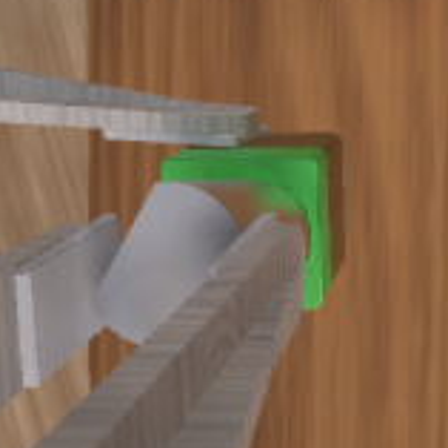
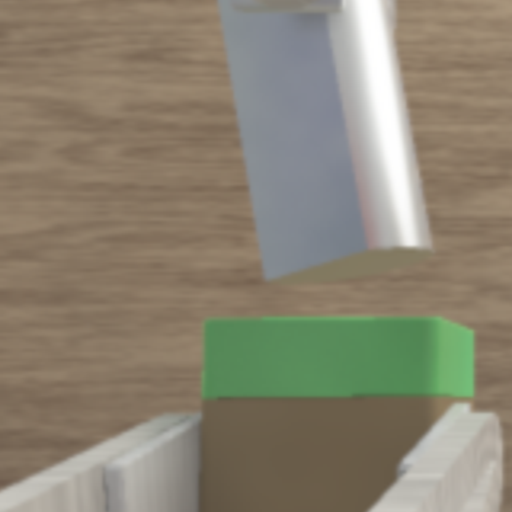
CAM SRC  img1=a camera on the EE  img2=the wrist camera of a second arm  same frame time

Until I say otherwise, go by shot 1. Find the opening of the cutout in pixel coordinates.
[241, 234]

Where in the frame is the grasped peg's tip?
[245, 241]

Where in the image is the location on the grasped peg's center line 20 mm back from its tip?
[217, 249]

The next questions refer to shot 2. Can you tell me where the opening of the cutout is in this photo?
[350, 325]

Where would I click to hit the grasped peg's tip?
[349, 266]

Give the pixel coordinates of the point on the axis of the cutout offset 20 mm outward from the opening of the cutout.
[352, 195]

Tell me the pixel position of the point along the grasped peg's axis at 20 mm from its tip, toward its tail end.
[327, 141]

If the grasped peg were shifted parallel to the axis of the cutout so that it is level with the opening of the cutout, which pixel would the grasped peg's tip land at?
[348, 326]

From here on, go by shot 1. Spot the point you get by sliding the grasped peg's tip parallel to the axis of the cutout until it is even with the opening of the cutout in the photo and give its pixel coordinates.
[256, 229]

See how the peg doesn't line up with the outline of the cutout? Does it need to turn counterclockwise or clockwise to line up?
counterclockwise

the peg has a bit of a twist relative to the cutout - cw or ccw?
cw

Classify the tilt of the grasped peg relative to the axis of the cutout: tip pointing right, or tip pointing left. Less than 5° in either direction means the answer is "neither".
neither

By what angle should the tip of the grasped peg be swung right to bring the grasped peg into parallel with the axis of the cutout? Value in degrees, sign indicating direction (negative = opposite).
0

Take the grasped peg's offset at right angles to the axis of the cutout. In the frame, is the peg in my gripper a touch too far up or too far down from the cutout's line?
up

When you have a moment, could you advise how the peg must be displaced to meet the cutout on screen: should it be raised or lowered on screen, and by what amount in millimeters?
Lowered, 1 mm

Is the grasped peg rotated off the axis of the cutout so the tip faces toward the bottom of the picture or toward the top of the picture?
down

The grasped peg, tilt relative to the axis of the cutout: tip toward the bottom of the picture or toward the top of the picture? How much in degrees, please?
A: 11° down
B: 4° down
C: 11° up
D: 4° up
A
